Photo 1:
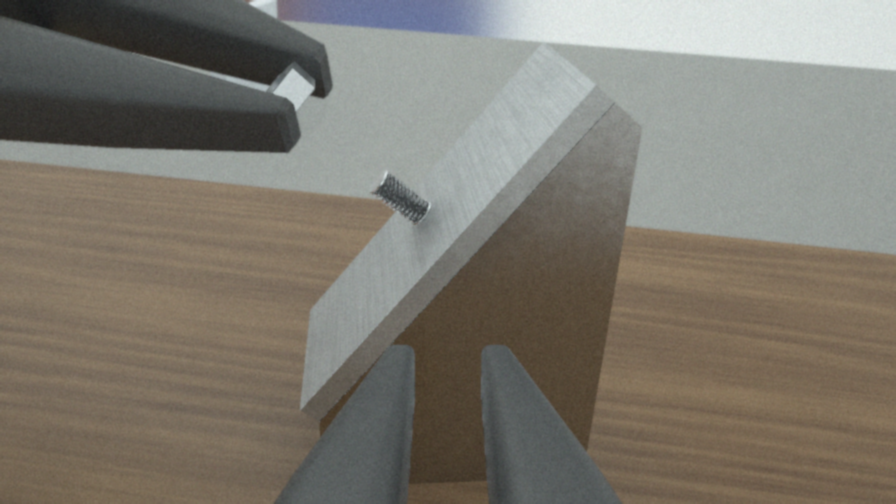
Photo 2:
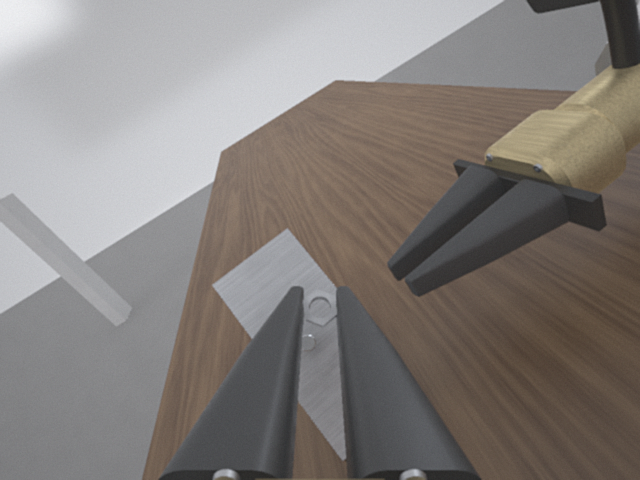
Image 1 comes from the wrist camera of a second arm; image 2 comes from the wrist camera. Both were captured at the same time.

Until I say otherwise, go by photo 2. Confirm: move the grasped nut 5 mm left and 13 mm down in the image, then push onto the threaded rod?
No. Tilt the grasped nut's tail end 5° down in the image, pivoting on its leading end. Then make that move, and slide it straight on.
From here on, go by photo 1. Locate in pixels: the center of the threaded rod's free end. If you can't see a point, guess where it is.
(377, 181)
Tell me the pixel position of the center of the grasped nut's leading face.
(297, 103)
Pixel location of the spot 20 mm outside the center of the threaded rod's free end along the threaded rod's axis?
(317, 136)
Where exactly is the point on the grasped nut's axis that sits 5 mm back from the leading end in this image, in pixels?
(281, 89)
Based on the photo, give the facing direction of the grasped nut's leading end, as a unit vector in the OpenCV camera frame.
[0.69, 0.59, 0.41]
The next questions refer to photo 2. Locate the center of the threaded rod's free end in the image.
(307, 342)
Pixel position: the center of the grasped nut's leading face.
(319, 309)
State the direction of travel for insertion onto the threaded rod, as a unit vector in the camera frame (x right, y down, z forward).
[-0.03, 0.26, 0.96]
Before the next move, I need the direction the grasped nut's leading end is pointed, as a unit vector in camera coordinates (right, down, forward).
[0.00, 0.34, 0.94]
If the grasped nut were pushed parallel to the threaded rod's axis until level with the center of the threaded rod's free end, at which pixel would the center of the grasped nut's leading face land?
(318, 315)
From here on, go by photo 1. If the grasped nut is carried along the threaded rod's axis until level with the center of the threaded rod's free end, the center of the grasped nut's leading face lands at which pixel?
(396, 177)
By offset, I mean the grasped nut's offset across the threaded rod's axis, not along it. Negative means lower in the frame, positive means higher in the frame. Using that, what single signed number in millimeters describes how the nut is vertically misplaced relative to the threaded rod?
+4 mm
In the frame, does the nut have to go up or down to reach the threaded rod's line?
It has to go down in the frame.
